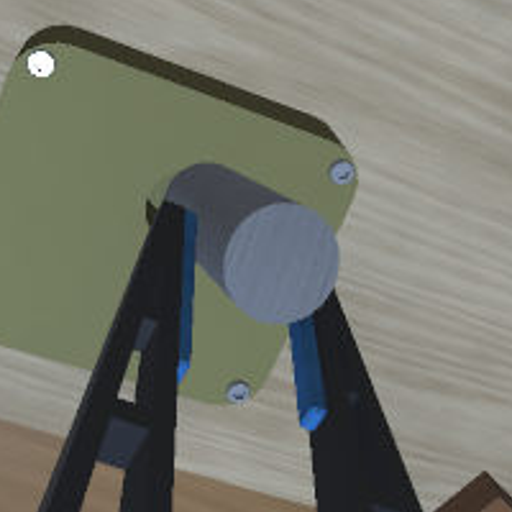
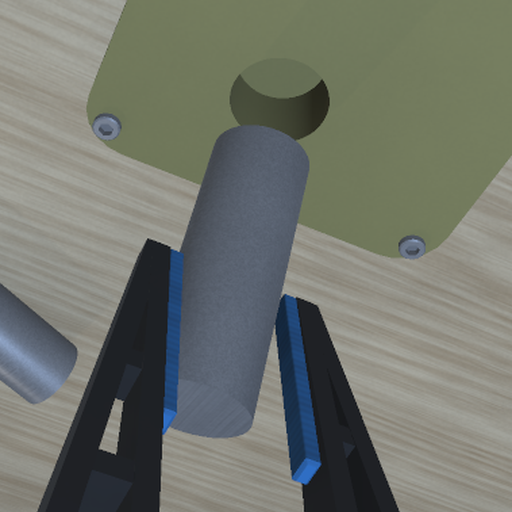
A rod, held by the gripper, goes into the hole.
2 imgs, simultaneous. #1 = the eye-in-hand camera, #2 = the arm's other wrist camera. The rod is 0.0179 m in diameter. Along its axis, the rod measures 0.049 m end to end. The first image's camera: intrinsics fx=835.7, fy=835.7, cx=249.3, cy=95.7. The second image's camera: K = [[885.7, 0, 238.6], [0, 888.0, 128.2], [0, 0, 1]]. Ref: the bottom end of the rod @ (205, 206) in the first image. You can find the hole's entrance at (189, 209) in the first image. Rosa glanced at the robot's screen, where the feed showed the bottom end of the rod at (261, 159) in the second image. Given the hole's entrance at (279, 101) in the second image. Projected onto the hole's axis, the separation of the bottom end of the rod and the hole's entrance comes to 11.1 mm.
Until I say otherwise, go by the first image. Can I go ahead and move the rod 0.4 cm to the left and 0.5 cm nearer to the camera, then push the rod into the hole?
Not yet. That move goes the wrong way. Swing the rod's back end 11 degrees to the left and 12 degrees further from the camera, pivoting on its leading end. Shift the rod 0.4 cm to the left and 0.5 cm further from the camera. Then guide it straight in.
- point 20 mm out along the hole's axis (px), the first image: (196, 252)
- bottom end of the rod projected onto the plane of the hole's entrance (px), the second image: (264, 125)
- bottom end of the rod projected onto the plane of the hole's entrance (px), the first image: (201, 185)

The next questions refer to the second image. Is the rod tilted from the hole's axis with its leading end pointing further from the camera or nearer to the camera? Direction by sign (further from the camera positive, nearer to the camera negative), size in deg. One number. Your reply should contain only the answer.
-14

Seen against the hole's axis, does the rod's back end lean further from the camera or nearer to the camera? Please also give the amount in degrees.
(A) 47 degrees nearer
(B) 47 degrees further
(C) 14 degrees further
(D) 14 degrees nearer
C
